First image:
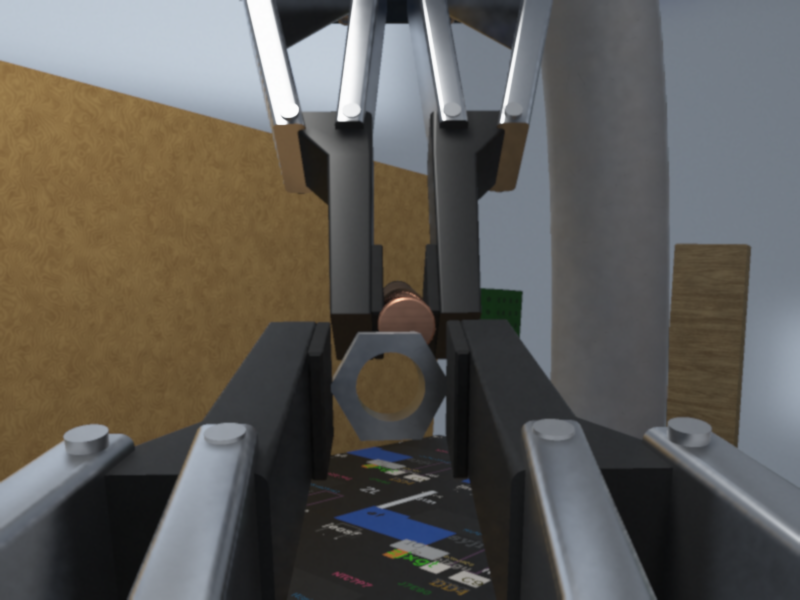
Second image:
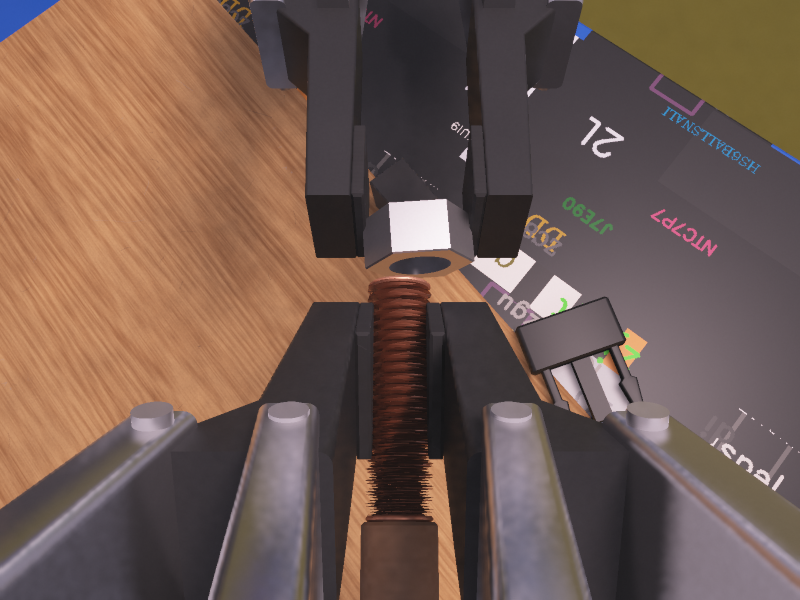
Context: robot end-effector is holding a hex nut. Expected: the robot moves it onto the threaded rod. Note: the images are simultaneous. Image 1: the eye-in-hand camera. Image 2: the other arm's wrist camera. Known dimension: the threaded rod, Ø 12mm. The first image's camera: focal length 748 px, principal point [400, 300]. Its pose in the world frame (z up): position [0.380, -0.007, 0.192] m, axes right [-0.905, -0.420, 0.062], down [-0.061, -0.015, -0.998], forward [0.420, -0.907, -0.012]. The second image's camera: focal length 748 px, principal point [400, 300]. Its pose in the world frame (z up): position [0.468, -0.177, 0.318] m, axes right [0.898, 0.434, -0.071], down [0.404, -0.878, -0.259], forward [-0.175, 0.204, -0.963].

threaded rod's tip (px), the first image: [406, 326]
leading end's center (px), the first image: [387, 381]
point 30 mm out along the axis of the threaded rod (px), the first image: [411, 340]
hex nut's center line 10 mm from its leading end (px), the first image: [390, 386]
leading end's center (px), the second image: [420, 265]
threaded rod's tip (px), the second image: [399, 284]
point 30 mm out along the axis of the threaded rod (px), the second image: [399, 140]
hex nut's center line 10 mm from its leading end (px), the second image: [416, 218]
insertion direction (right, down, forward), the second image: [0.00, 0.96, -0.29]
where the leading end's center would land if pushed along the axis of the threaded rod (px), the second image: [420, 300]
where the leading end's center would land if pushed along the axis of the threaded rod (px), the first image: [387, 375]
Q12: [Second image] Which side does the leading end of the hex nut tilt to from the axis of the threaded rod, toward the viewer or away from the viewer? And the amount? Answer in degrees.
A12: away, 3°
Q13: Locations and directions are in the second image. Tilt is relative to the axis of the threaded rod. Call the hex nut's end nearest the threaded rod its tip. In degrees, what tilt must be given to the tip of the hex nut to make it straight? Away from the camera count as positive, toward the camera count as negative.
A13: -3°
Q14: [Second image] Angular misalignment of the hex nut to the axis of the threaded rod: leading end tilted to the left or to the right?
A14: right
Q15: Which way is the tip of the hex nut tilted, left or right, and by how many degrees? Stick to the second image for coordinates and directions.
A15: Right, 4 degrees
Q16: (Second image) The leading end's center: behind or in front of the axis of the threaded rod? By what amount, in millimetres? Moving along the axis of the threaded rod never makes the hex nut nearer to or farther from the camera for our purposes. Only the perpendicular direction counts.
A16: behind, 10 mm
